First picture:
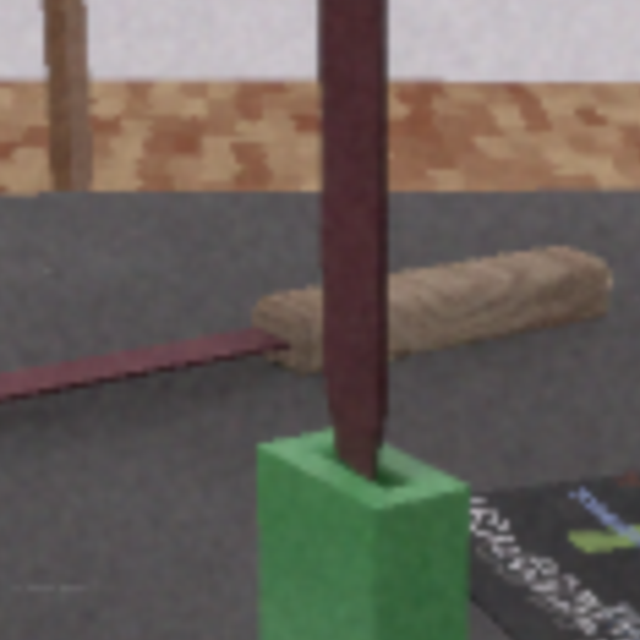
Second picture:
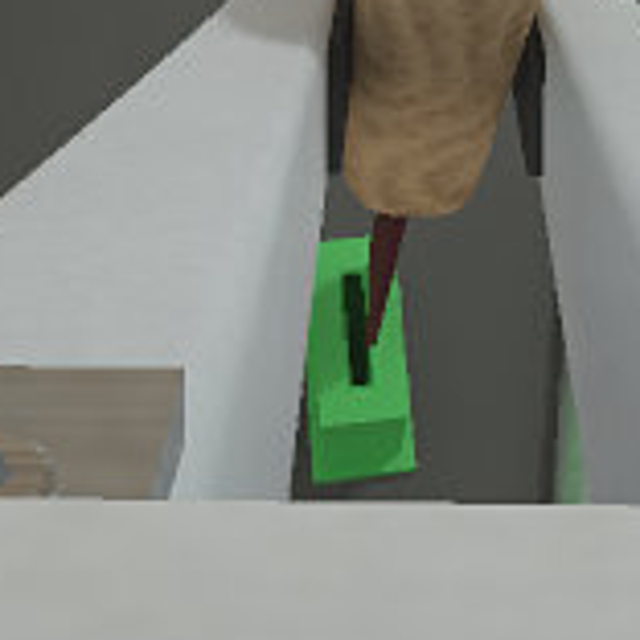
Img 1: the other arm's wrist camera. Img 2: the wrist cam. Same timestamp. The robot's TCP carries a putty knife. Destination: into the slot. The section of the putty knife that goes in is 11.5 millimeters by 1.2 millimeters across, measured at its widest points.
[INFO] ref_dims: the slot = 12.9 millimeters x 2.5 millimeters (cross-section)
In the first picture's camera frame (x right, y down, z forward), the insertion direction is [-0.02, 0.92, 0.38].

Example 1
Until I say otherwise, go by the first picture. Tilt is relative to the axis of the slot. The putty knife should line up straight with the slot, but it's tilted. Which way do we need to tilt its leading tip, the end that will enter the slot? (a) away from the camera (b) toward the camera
b
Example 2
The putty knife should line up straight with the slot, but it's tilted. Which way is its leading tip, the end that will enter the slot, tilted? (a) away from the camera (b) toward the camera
a
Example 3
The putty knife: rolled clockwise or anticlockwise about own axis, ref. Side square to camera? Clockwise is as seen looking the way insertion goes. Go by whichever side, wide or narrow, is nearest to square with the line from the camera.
Anticlockwise
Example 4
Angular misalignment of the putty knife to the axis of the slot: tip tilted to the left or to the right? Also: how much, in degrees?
0°
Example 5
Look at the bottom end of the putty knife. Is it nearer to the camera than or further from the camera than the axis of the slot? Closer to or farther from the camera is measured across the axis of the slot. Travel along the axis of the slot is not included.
Nearer
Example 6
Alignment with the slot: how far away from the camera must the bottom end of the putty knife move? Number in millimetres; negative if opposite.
2
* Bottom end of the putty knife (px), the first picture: (355, 468)
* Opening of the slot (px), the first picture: (361, 465)
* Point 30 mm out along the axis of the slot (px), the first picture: (362, 155)
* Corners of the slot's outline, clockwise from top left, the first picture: (314, 449), (336, 444), (410, 482), (387, 487)
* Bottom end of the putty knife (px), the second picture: (368, 313)
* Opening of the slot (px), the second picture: (357, 327)
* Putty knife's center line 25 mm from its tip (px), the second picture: (381, 254)
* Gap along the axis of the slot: 0 mm
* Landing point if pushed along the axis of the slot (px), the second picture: (368, 313)
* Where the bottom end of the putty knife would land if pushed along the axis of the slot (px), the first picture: (355, 472)
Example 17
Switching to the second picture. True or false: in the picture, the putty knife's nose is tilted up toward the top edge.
False
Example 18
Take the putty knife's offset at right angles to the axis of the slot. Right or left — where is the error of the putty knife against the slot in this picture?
Right
